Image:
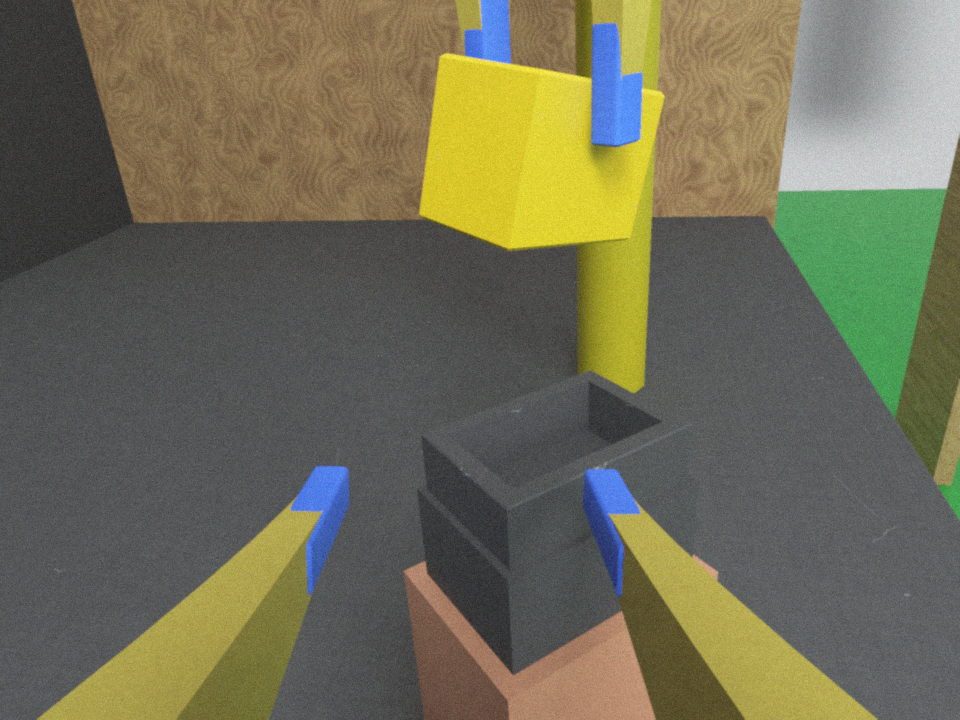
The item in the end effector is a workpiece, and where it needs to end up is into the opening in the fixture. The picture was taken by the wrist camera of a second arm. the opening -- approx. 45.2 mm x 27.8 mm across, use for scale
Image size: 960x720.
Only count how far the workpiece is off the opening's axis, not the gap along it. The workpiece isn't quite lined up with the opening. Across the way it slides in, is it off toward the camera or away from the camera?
away

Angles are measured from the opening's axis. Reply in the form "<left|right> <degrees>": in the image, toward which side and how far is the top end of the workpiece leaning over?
right 12

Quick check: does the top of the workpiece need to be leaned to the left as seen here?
Yes.

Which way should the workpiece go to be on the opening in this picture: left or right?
right

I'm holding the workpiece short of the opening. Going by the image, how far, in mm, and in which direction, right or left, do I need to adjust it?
5.2 mm, right

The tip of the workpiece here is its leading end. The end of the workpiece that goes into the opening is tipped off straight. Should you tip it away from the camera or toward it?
away

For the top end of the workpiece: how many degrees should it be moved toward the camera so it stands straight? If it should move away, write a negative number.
+5°

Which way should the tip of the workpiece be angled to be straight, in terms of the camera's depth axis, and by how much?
Away from the camera, 5°
